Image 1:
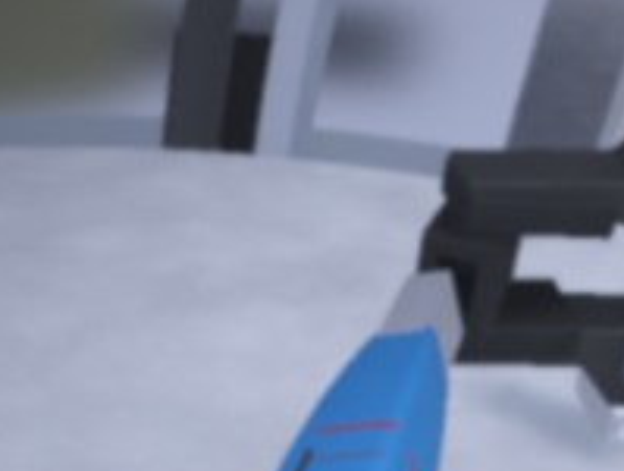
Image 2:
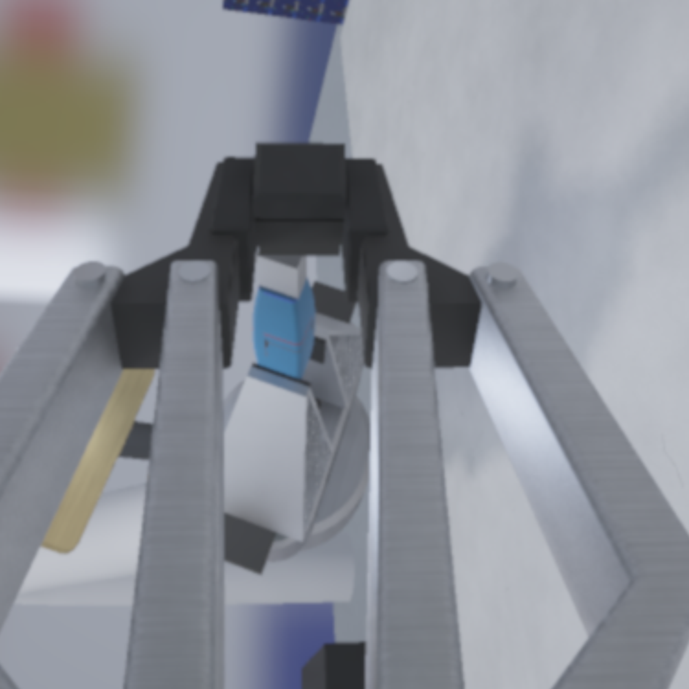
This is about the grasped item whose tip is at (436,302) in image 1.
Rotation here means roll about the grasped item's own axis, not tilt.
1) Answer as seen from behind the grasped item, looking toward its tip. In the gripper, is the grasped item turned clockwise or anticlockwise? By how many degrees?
0°

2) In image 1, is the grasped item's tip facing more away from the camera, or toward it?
away

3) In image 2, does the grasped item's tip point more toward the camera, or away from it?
toward
